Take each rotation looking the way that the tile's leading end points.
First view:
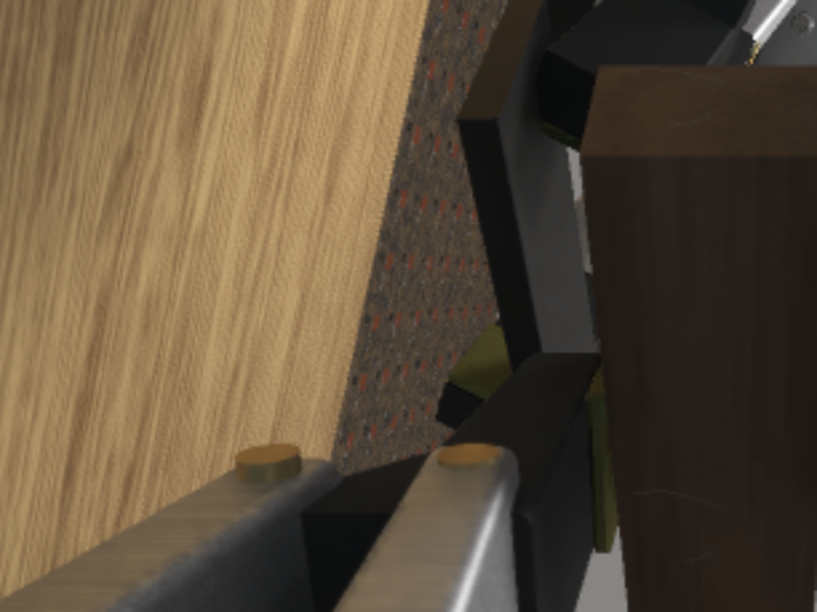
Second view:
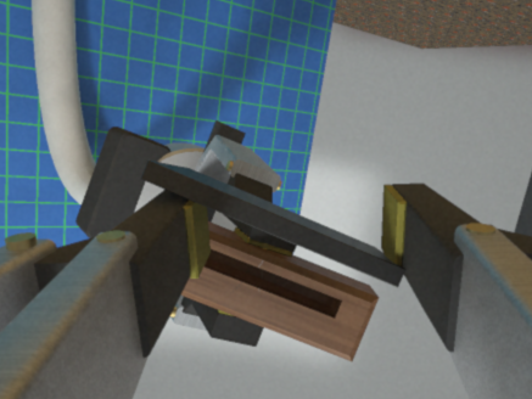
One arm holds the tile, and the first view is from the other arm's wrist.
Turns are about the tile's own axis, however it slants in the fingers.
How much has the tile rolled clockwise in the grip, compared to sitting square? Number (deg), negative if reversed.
24

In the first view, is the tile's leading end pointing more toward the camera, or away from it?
Toward

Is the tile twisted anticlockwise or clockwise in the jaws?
Clockwise
